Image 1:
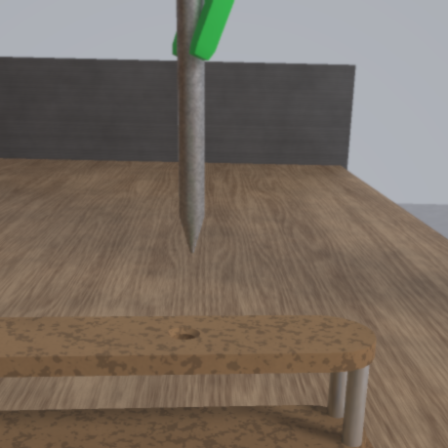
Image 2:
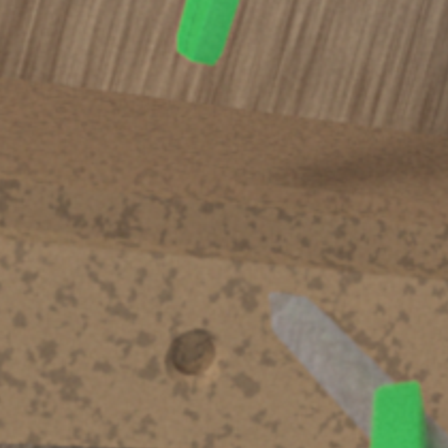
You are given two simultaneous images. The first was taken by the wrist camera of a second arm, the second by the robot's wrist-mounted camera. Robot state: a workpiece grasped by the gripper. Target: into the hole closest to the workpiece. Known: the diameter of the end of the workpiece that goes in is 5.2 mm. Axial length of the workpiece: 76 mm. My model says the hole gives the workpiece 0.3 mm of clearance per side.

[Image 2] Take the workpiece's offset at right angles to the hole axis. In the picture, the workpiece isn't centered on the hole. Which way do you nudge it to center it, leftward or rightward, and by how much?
Leftward, 3 mm
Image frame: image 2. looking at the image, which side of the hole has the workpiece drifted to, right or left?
right
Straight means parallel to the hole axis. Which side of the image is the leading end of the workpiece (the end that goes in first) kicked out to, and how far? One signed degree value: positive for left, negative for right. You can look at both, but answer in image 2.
2°
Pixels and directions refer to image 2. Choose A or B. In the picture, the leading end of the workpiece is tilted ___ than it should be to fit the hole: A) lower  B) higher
A
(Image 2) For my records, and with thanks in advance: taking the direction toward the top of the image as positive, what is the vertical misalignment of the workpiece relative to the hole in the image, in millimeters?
+17 mm
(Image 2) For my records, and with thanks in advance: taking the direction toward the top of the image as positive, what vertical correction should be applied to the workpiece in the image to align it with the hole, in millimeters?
-17 mm
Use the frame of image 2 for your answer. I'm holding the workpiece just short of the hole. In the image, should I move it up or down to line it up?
down
